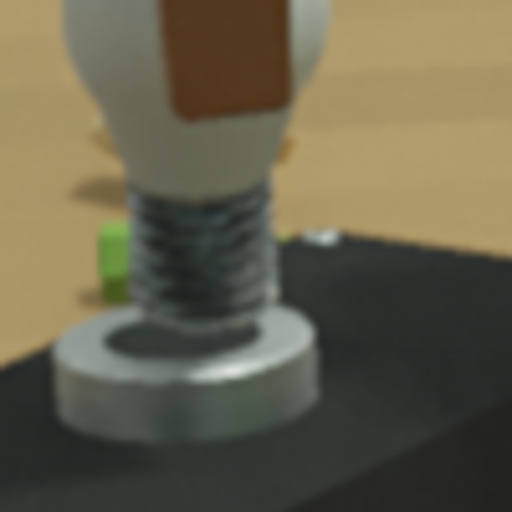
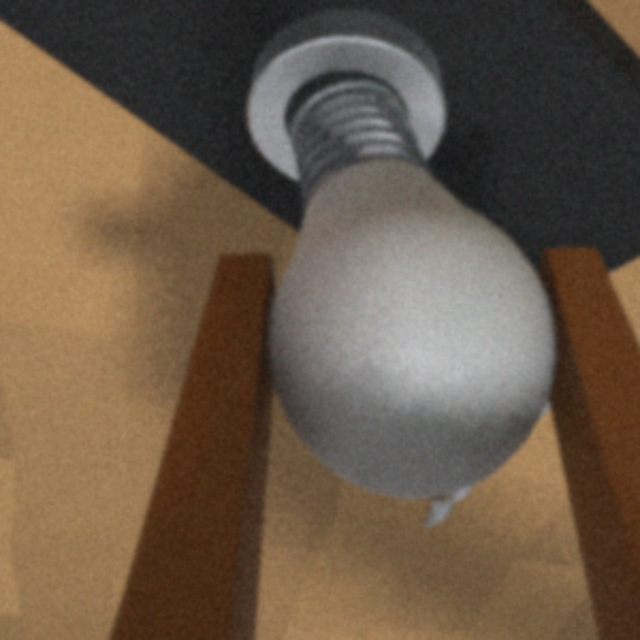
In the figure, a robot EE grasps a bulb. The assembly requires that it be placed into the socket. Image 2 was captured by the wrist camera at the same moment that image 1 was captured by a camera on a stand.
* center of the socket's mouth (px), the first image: (183, 336)
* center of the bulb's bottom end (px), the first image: (203, 299)
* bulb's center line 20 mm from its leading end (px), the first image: (198, 139)
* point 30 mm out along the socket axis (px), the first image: (165, 78)
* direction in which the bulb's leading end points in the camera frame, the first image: [0.03, 0.93, 0.37]
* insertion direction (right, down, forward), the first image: [0.07, 0.98, 0.18]
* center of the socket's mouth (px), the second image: (346, 120)
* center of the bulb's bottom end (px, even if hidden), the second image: (348, 125)
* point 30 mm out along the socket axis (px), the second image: (342, 284)
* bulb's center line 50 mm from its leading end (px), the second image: (448, 469)
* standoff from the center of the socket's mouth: 4.2 mm
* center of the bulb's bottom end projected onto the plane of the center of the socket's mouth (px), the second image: (348, 107)
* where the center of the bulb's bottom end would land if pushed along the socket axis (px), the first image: (205, 335)
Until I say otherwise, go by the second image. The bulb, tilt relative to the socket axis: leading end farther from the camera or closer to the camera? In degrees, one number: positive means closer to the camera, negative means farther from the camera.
-1
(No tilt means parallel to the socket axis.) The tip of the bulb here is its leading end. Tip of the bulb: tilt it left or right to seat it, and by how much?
Right by 11°
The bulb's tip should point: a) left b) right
b
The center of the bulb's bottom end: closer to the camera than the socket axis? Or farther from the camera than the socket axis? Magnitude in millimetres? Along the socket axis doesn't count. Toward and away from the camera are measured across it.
closer, 2.5 mm
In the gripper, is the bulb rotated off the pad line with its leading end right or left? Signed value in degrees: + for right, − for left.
-10
